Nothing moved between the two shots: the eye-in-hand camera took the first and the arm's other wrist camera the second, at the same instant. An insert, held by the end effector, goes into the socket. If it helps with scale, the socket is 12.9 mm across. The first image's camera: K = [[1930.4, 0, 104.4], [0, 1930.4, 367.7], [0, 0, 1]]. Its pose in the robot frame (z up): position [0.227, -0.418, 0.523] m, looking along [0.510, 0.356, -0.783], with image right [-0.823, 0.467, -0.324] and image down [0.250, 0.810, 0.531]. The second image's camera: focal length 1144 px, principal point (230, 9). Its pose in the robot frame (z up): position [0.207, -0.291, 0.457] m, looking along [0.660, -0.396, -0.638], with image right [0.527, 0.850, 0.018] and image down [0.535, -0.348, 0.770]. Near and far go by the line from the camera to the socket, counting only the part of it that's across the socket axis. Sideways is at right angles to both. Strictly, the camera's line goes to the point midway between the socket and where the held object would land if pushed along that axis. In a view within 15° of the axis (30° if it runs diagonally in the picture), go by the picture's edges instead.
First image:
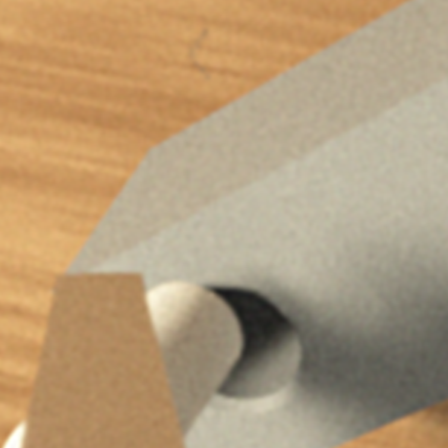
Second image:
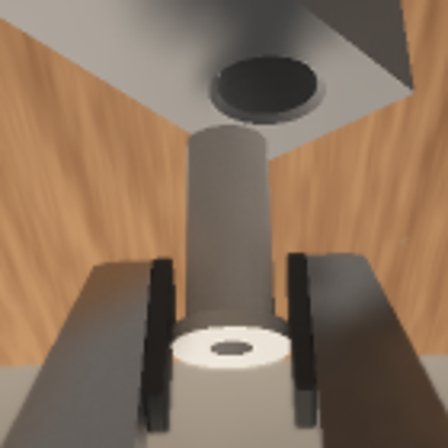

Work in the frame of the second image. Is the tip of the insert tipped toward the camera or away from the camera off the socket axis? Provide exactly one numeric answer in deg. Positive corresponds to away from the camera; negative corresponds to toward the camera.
-4

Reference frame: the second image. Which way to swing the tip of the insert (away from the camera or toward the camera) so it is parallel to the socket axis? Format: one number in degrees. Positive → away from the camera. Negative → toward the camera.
4

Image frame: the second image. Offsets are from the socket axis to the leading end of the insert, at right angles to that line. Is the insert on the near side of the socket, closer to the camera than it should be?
No

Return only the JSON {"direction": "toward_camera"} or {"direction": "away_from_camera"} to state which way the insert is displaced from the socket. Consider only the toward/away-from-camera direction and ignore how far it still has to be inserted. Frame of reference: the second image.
{"direction": "away_from_camera"}

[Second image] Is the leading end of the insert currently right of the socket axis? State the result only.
no
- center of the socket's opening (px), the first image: (232, 349)
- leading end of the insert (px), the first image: (189, 330)
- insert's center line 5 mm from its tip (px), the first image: (169, 358)
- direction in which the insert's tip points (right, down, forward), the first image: [0.39, -0.52, 0.76]
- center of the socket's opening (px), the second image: (267, 91)
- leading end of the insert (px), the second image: (226, 145)
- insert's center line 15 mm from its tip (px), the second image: (229, 257)
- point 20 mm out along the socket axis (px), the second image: (274, 232)
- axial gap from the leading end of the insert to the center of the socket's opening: 6 mm
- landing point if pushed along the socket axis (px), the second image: (226, 105)
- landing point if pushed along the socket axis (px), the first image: (208, 297)
